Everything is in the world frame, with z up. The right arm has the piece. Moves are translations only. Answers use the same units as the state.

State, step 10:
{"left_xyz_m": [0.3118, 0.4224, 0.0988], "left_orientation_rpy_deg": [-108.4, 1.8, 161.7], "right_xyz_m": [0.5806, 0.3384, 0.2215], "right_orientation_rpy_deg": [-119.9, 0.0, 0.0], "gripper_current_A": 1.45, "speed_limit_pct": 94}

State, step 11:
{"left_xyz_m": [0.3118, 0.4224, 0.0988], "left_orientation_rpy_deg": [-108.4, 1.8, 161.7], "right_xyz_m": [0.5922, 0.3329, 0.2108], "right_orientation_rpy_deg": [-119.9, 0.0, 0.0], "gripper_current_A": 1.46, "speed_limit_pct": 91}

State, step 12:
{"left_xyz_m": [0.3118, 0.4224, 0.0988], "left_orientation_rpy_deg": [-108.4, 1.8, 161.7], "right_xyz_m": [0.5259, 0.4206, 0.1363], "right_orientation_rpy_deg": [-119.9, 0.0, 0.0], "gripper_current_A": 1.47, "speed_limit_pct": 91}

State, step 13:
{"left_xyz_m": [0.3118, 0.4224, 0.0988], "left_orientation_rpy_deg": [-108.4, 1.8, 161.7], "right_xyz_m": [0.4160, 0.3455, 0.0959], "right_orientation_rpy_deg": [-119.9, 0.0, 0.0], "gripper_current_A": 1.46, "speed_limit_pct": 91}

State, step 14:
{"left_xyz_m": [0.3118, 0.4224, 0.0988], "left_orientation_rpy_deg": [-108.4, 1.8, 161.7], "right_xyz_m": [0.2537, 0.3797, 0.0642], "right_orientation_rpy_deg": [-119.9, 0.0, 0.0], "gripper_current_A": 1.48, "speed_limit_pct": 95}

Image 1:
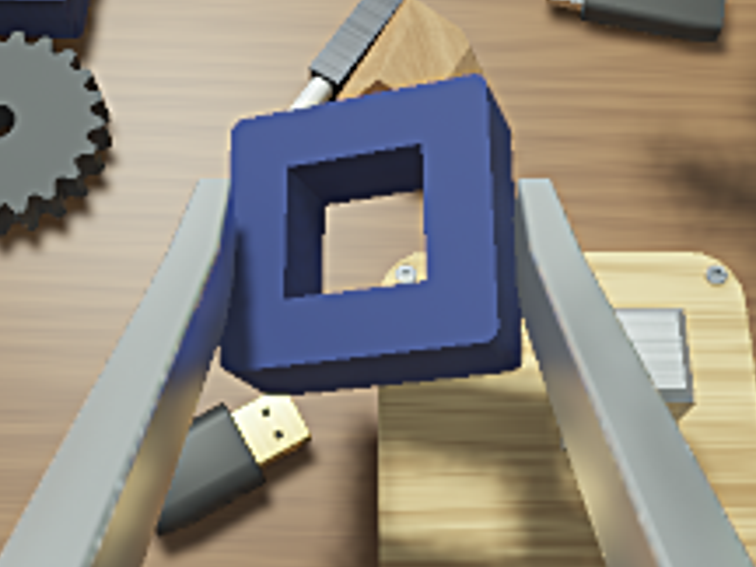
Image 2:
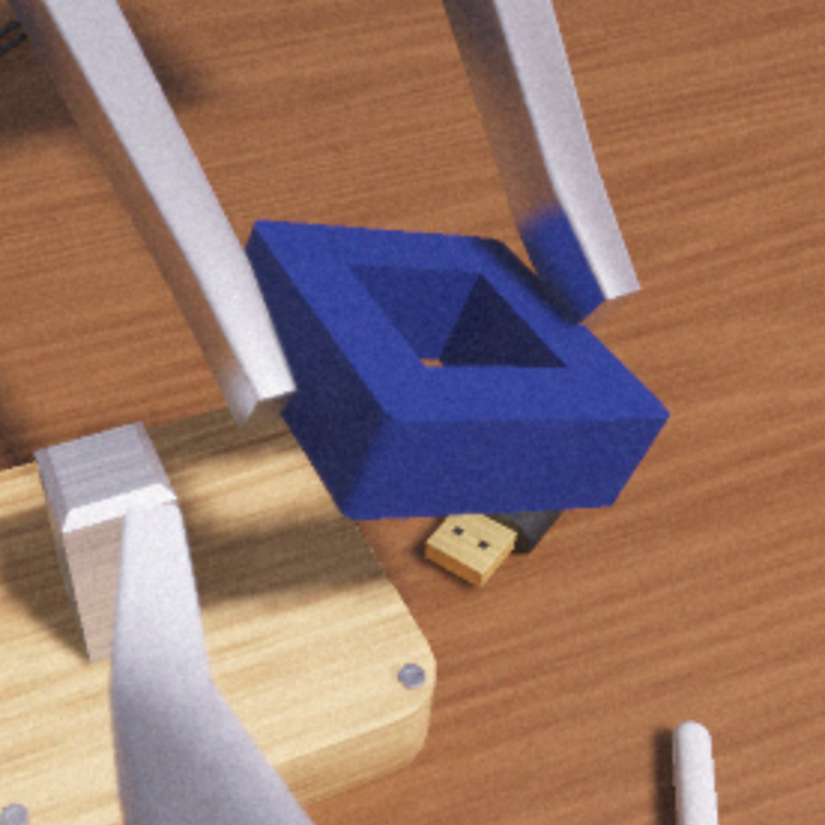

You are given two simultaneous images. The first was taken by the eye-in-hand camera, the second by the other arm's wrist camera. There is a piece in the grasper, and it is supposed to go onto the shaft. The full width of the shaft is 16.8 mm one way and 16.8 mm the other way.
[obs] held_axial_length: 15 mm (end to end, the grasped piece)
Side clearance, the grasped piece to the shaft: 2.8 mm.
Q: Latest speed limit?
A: 95%
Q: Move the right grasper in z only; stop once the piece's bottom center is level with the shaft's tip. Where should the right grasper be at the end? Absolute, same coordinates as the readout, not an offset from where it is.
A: [0.2537, 0.3797, 0.0564]
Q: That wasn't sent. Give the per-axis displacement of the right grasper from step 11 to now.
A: [-0.3385, 0.0468, -0.1466]
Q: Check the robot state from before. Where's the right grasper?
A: [0.2537, 0.3797, 0.0642]
